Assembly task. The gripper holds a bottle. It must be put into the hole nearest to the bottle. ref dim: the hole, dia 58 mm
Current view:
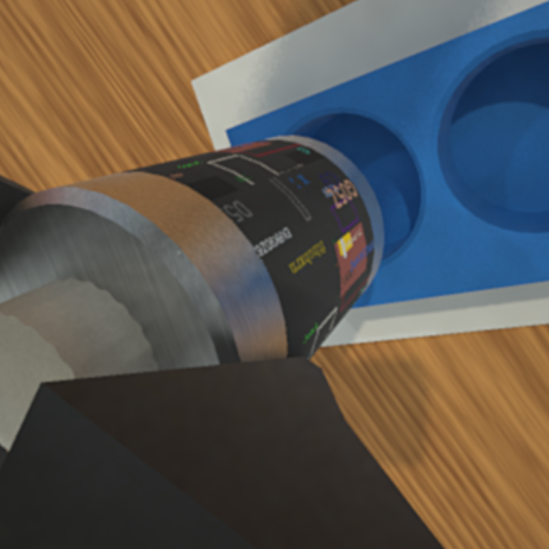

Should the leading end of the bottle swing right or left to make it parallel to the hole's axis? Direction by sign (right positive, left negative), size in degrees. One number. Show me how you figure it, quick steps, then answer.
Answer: Leading end at (296, 228)
50 mm back along its center line: (193, 293)
If it were straight, that would be at (192, 294)
The difference has a component of 0.4 px right
At about 4.13 px/mm, that's 0.4 / 4.13 = 0.1 mm
Its tail end leans asin(0.1 / 50) = 0° that way
Answer: 0
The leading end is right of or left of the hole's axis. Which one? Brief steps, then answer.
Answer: Leading end at (296, 228), hole at (339, 195)
Gap along the axis ≈ 41.2 mm
Pushed straight in, it lands at (344, 197)
Its miss has a component of 4.7 px right
Scale that way ≈ 2.6 px/mm
Offset = 4.7 / 2.6 = 1.8 mm
Answer: right
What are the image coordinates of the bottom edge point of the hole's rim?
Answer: (337, 268)
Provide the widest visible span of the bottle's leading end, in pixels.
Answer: 169
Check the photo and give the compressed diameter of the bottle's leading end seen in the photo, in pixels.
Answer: 146
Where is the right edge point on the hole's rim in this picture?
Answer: (419, 203)
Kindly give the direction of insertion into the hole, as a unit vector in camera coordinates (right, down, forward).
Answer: [0.42, -0.31, 0.85]
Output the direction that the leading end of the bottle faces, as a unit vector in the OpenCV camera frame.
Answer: [0.42, -0.31, 0.85]
